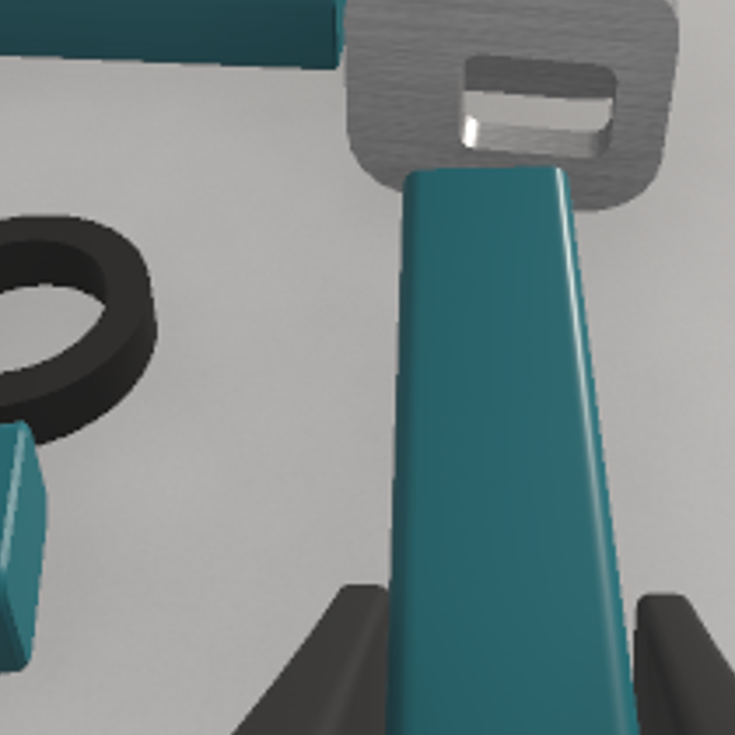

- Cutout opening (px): [536, 107]
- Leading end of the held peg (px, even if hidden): [485, 210]
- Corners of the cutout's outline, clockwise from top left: [461, 52], [619, 65], [607, 159], [457, 146]
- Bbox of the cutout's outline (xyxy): [457, 52, 619, 159]
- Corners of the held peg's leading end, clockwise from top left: [407, 169], [564, 166], [560, 247], [411, 251]
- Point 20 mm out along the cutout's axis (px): [527, 193]
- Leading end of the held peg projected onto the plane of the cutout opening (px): [498, 118]
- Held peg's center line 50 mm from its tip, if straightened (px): [441, 528]
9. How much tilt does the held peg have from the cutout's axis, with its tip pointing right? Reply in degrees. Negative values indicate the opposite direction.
-7
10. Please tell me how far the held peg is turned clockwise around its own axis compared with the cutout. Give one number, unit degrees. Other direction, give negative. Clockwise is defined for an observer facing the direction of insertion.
-2
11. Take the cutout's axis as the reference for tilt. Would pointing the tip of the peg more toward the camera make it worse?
Yes
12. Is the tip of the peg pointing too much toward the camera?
Yes
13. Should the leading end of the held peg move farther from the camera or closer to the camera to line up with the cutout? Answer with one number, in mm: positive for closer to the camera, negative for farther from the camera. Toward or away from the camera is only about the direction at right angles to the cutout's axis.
2.8
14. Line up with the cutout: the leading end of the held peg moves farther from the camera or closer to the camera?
Closer
